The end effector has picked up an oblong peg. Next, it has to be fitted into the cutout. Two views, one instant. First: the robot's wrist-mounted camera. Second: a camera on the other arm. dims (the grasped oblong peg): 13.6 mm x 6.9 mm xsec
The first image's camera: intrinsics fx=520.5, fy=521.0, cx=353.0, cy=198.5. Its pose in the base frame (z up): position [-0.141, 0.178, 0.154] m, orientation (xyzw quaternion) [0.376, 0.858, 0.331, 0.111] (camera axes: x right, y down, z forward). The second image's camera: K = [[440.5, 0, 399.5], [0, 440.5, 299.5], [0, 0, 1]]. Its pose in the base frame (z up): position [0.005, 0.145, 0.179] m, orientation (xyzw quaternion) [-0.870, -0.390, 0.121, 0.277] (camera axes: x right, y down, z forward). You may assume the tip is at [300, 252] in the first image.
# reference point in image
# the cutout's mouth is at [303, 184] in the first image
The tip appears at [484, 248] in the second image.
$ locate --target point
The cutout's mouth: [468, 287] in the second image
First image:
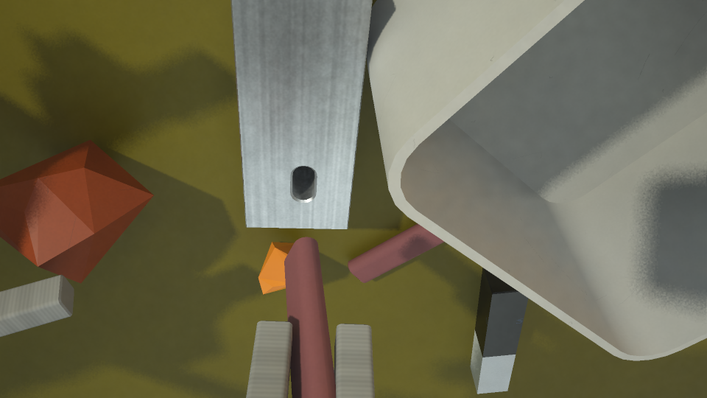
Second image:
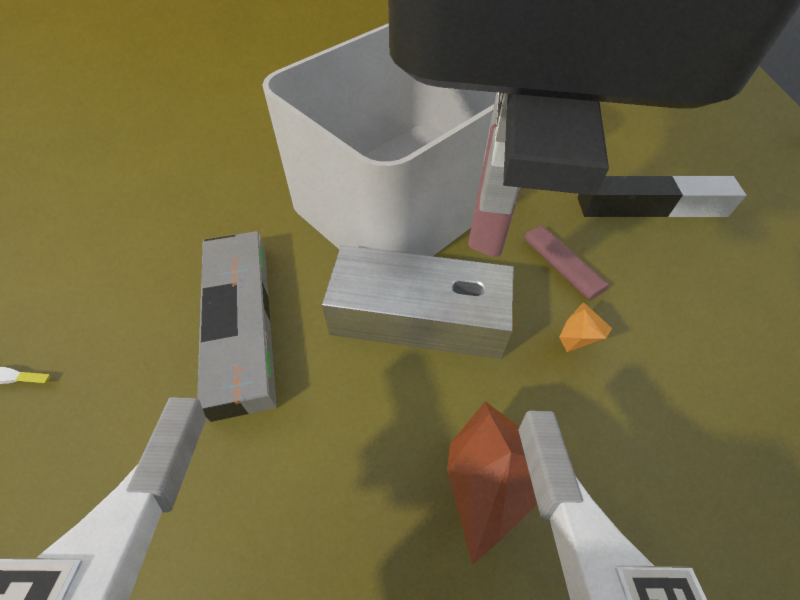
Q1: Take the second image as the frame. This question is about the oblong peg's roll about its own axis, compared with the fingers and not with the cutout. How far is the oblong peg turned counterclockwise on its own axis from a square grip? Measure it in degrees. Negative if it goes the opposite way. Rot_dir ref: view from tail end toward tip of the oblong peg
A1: -22

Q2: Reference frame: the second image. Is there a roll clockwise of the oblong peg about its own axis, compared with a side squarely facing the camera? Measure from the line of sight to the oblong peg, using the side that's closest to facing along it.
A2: Yes

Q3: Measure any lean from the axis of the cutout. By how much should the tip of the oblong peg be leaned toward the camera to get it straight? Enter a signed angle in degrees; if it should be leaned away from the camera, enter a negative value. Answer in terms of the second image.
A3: -5°

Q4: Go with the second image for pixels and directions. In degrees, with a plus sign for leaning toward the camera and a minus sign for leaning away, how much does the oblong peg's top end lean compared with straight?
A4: -5°

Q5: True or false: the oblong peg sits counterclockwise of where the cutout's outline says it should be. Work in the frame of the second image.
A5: False.

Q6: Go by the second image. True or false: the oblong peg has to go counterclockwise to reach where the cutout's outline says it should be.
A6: True.
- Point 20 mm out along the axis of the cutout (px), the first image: [302, 228]
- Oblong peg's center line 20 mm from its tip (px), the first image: [306, 310]
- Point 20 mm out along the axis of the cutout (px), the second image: [474, 257]
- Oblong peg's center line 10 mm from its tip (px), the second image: [489, 228]
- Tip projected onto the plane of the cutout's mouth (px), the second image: [475, 289]
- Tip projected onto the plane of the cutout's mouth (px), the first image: [302, 192]
